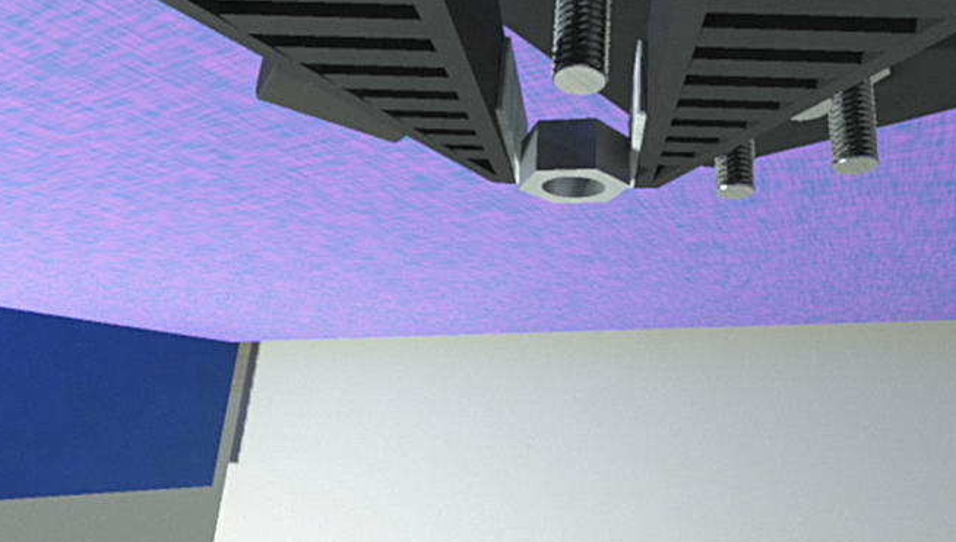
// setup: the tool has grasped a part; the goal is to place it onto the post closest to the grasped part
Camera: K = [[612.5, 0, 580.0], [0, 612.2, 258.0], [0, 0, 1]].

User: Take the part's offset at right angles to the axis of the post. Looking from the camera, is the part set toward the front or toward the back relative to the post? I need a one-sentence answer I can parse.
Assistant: It is set toward the front.
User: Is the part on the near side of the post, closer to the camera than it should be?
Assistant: Yes
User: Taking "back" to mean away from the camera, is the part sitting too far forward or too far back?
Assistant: too far forward
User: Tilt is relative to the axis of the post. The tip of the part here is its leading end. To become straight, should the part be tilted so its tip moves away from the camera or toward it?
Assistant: It should be tilted so its tip moves away from the camera.
